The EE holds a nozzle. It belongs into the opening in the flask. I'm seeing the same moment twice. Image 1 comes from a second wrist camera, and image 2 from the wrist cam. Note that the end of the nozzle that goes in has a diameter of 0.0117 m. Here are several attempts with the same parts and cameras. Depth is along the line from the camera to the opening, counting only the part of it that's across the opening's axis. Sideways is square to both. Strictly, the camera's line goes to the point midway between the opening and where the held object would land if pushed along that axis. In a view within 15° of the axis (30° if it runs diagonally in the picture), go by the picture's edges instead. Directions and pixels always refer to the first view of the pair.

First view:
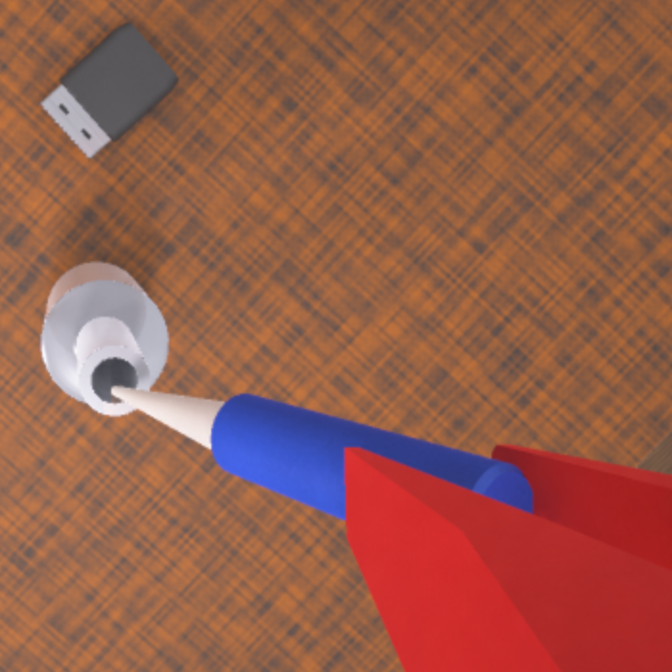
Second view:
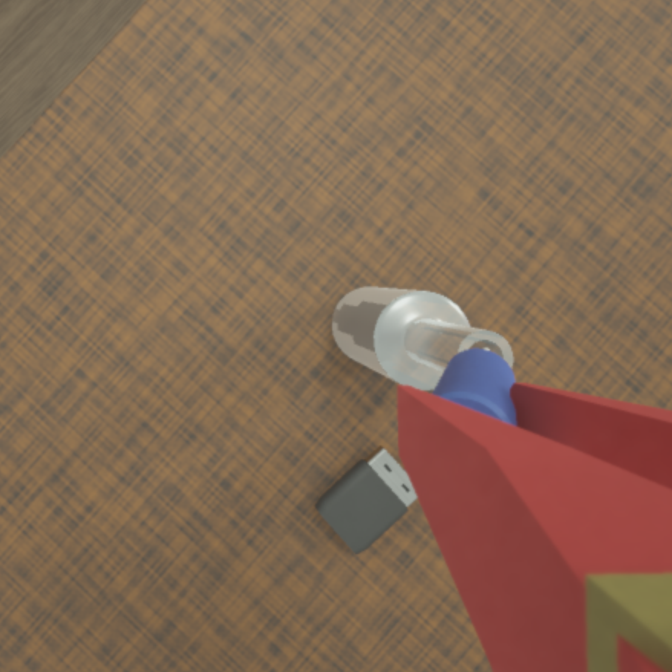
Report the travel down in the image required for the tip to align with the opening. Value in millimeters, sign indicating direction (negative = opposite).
-2

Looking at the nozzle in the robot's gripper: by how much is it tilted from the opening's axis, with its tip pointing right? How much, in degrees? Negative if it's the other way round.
-29.0

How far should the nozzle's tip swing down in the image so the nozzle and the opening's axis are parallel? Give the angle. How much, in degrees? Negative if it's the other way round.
-2.3

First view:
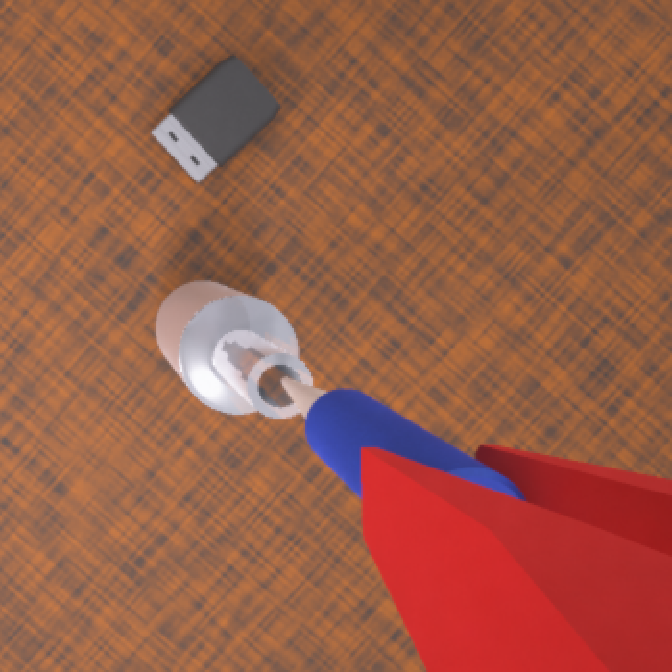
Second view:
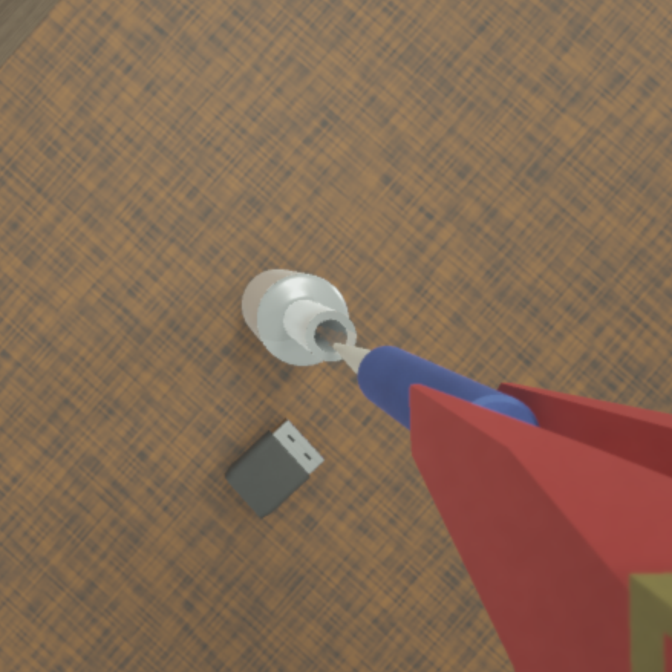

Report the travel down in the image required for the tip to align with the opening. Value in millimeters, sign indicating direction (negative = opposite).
+3

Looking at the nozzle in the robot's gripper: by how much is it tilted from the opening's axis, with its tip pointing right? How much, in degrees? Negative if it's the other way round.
+1.7

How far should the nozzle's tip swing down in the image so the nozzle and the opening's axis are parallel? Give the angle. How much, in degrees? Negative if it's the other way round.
-0.3

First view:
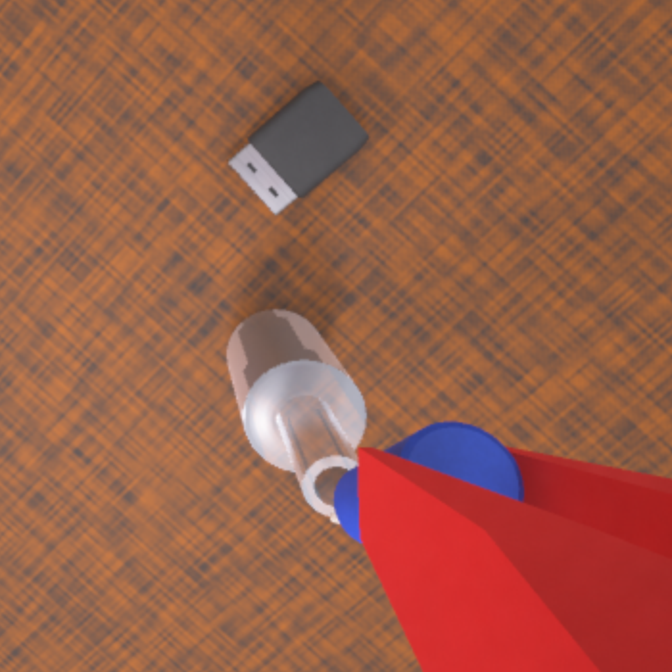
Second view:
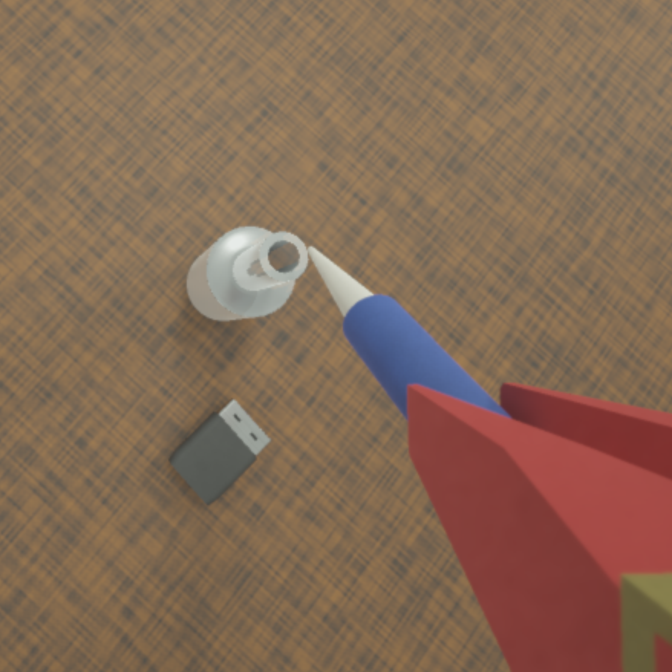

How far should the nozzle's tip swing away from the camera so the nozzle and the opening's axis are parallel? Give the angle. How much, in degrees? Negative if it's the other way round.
-30.4

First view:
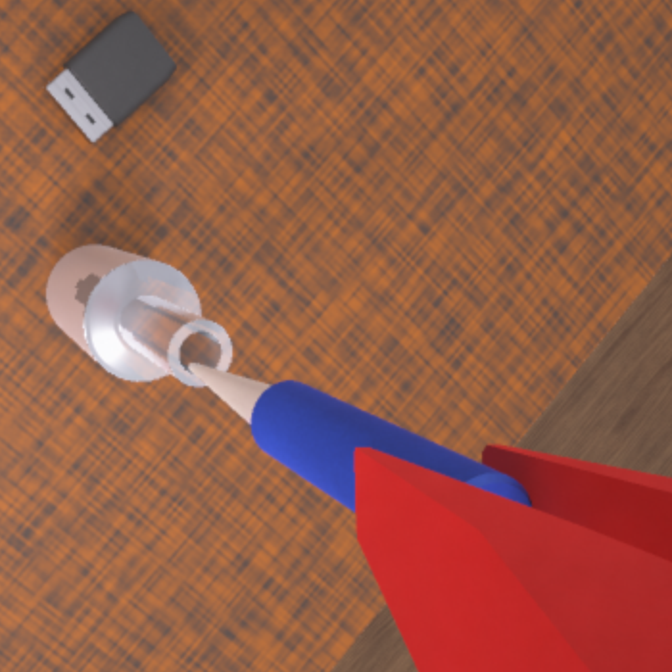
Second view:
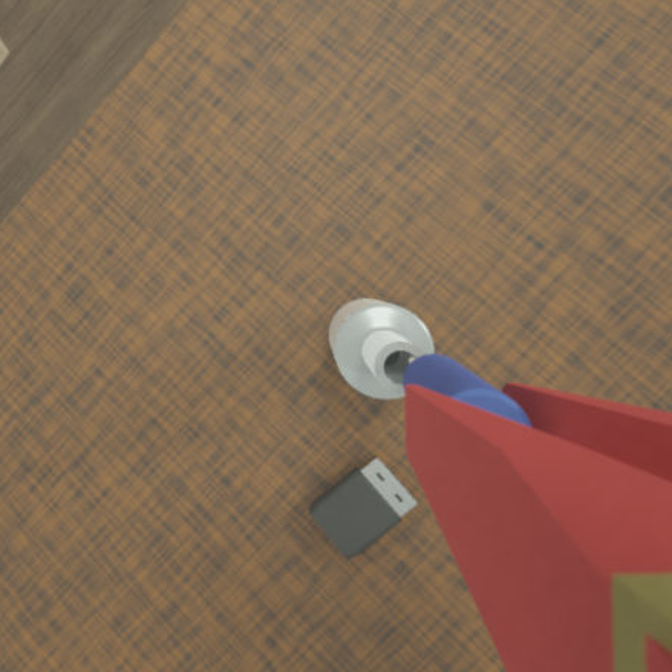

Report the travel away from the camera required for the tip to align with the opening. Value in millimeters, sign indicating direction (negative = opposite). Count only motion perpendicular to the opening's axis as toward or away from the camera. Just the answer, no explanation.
+1

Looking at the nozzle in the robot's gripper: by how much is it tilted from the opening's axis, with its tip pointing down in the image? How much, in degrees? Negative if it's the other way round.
+1.4

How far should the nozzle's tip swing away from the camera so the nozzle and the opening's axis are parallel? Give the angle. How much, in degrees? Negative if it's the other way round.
+2.1
